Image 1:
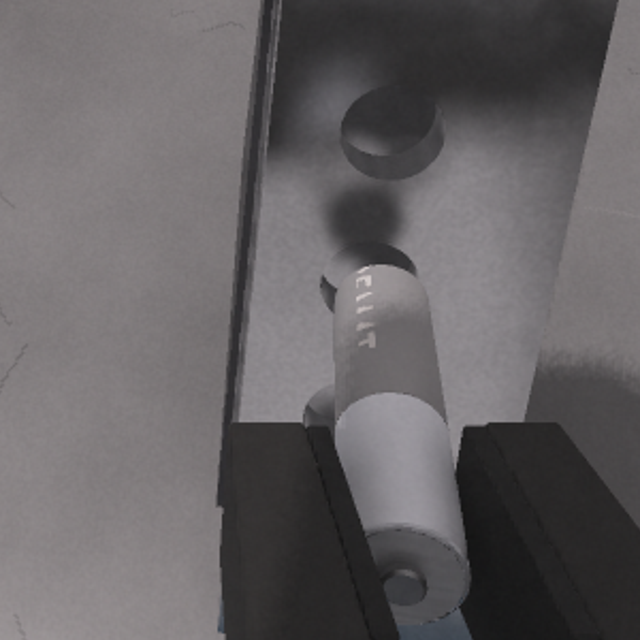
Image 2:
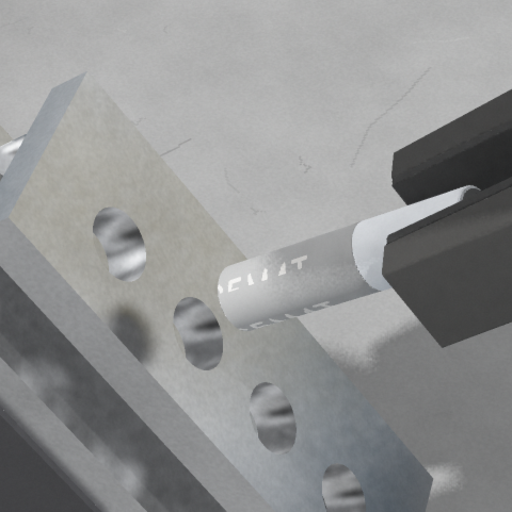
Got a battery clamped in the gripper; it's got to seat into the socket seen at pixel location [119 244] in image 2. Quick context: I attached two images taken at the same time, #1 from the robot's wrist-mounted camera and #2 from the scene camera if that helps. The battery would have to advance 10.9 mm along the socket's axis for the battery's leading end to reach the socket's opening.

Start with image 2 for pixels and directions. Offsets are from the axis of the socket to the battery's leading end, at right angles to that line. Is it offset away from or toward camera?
Away
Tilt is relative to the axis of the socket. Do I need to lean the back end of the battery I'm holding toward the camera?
No.
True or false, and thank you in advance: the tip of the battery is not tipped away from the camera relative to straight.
False
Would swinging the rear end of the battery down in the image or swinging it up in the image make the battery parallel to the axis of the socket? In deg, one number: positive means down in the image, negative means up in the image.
-2
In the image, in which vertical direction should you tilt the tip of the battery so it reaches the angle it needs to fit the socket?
Down
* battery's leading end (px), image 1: (381, 303)
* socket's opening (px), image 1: (392, 133)
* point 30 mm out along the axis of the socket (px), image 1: (426, 249)
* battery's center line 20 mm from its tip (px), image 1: (388, 404)
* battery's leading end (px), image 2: (238, 298)
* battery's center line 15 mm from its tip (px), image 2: (315, 274)
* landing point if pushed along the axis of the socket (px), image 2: (184, 318)
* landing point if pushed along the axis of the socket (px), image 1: (372, 259)
